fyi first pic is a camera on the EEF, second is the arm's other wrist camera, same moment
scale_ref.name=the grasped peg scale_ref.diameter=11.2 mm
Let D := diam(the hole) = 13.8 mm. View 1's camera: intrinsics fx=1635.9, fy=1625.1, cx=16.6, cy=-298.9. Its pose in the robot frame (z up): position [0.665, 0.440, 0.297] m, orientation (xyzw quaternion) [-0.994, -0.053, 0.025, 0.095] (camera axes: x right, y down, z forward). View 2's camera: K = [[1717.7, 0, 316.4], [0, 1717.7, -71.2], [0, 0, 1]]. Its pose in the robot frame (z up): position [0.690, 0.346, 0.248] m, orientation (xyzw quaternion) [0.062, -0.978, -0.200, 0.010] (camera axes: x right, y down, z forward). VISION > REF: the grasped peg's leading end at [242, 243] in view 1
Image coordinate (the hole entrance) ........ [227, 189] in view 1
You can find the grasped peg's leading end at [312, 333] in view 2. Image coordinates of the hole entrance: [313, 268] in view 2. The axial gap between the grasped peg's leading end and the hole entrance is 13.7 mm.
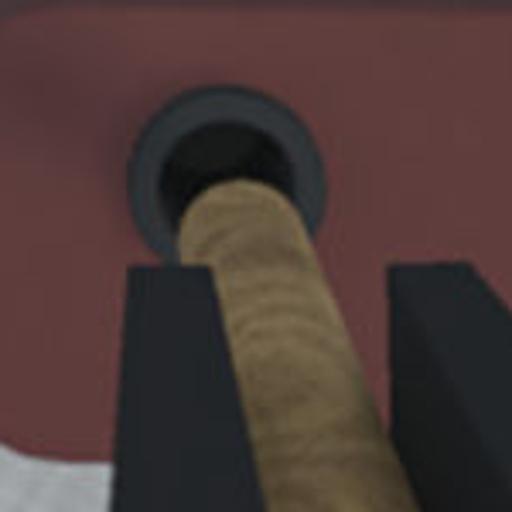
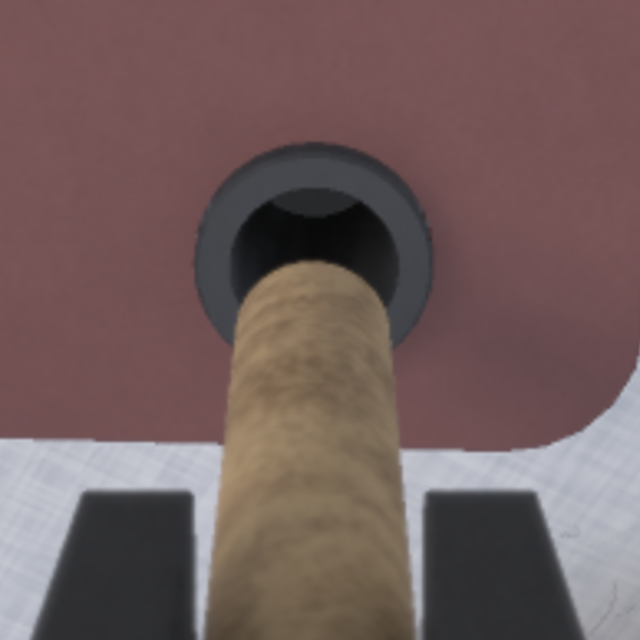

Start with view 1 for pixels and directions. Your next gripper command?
It's lined up and straight, so slide it straight in.
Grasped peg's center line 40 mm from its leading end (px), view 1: [302, 452]
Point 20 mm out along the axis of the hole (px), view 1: [248, 261]
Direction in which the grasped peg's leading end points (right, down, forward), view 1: [0.04, -0.01, 1.00]
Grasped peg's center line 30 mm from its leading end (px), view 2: [310, 568]
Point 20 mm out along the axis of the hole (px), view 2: [313, 382]
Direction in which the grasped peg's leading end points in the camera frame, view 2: [0.00, -0.20, 0.98]
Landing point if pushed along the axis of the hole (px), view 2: [313, 260]
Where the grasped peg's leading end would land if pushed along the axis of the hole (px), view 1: [228, 196]
